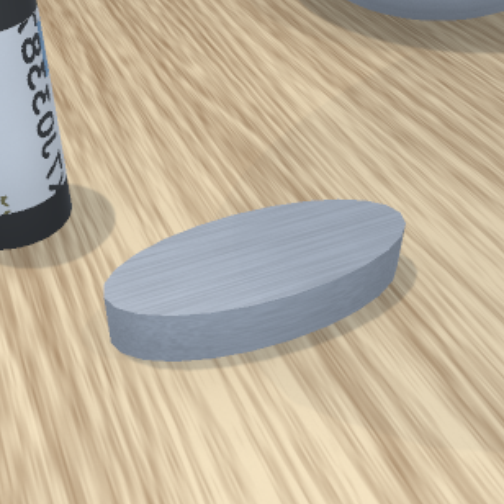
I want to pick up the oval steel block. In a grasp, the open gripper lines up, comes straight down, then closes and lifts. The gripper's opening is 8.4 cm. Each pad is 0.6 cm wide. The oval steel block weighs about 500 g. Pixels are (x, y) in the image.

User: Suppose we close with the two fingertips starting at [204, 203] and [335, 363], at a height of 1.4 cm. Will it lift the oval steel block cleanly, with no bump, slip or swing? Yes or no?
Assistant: Yes
